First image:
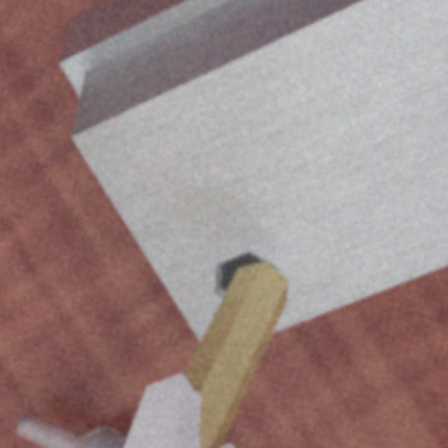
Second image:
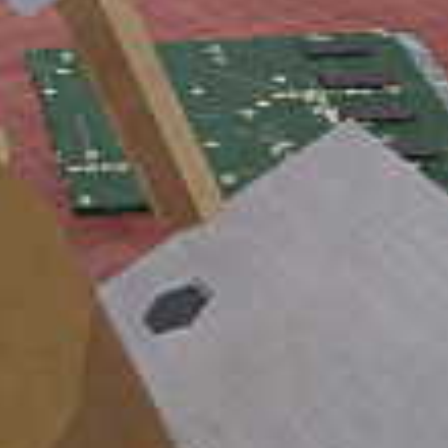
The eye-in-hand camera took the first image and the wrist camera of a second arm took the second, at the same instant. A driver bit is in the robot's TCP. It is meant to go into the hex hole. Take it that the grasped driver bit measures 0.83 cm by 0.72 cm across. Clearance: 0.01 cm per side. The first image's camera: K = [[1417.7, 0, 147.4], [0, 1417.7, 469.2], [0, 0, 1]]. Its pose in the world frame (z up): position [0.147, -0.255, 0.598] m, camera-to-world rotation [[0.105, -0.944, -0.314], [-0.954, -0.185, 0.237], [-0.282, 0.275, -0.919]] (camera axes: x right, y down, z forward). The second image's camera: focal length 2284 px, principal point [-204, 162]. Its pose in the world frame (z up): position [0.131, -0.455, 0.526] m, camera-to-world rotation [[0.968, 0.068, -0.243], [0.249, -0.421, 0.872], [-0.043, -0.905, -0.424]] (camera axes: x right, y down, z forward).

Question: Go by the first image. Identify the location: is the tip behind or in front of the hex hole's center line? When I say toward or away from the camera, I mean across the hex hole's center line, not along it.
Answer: In front
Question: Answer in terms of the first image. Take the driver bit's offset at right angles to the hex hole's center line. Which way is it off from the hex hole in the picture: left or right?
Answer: Right
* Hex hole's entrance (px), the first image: [246, 281]
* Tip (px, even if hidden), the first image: [263, 284]
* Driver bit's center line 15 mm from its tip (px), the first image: [232, 348]
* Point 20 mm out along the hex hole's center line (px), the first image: [244, 364]
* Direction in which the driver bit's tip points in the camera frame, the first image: [0.33, -0.64, 0.69]
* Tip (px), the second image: [194, 218]
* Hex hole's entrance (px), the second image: [172, 304]
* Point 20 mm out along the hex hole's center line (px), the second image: [100, 182]
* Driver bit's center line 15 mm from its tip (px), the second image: [140, 104]
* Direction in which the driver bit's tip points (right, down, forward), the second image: [0.44, 0.86, 0.25]
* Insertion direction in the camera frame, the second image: [0.49, 0.73, 0.48]
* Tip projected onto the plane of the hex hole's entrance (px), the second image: [238, 296]
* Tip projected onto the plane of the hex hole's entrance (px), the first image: [263, 233]
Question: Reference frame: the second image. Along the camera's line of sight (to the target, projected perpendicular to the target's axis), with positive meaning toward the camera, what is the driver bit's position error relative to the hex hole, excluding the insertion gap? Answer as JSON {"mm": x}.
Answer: {"mm": 4.9}
